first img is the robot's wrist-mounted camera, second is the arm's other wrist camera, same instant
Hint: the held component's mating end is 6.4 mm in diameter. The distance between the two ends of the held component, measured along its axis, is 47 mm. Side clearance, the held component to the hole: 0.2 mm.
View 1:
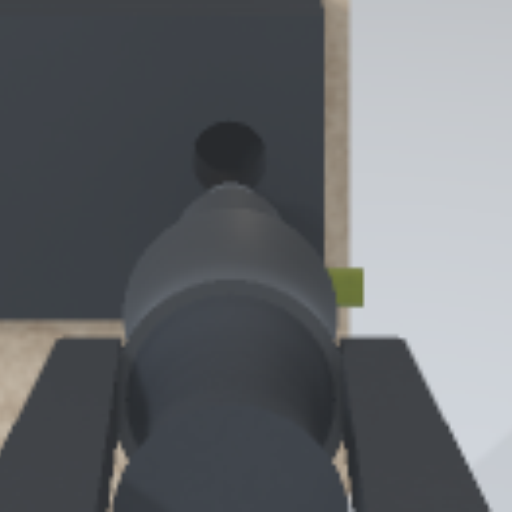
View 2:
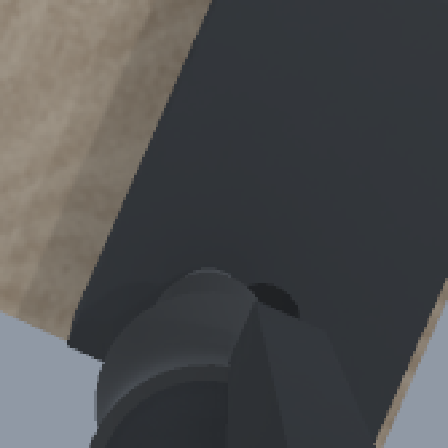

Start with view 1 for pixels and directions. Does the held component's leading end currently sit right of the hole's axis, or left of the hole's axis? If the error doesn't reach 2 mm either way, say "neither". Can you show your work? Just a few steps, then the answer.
Tip at (230, 217), hole at (229, 159)
Gap along the axis ≈ 0.7 mm
Pushed straight in, it lands at (230, 214)
Its miss has a component of 1.1 px right
Scale that way ≈ 11.06 px/mm
Offset = 1.1 / 11.06 = 0.1 mm
Answer: neither
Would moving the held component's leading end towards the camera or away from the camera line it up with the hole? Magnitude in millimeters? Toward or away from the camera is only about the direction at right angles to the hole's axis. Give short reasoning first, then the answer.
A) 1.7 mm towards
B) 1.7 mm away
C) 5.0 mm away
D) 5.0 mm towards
View 1: tip at (230, 217), hole at (229, 159)
View 2: tip at (208, 304), hole at (261, 323)
Let g be the gap along the axis, d the offset away from view 1's camera, and s the offset to the right in view 1
s ≈ 0.1 mm
In view 1 it looks 4.9 mm out along the axis: 0.36 g + 0.93 d = 4.9
In view 2 it looks -1.6 mm out along the axis: 0.37 g - 0.39 d + 0.84 s = -1.6
Solving: g = 0.7 mm, d = 5.0 mm
Answer: D
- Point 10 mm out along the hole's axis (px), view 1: (229, 204)
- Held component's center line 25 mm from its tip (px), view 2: (206, 441)
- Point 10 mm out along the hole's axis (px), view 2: (263, 373)
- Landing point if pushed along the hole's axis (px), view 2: (208, 300)
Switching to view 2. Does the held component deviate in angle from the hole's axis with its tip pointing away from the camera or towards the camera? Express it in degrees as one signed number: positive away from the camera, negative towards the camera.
0
